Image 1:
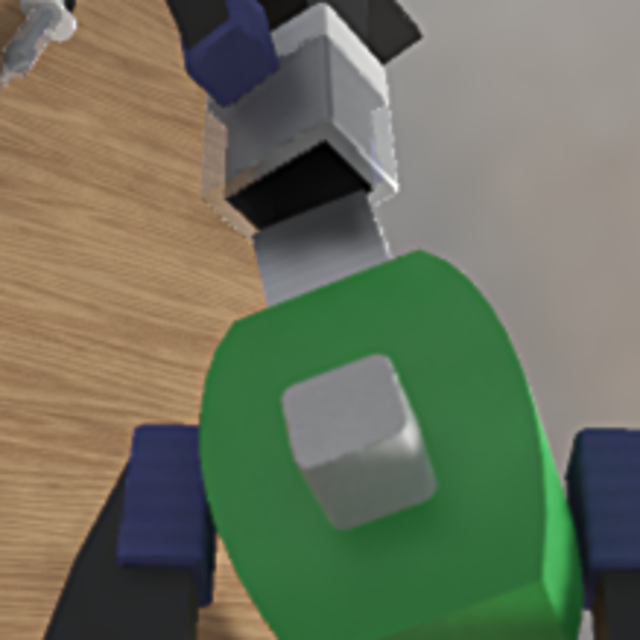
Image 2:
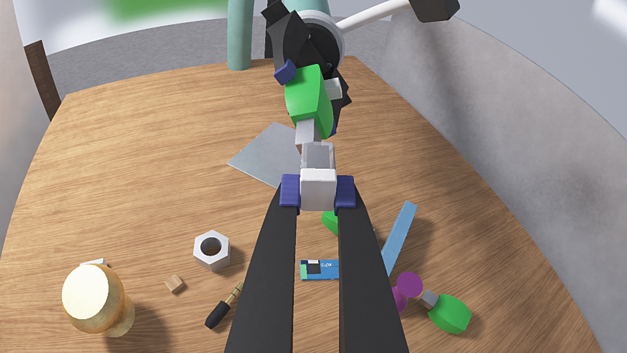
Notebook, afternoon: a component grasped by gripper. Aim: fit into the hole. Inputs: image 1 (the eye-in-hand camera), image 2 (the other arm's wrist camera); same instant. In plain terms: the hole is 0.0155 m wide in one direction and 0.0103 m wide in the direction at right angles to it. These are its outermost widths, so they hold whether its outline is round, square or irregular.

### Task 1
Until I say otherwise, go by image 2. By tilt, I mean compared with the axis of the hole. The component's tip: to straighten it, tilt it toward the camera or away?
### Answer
Toward, by 10°.
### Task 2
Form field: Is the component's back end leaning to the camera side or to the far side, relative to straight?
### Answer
The back end leans 10° to the camera side.
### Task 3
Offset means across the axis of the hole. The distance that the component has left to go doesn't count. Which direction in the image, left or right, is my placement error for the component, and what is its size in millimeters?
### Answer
Left, 5 mm
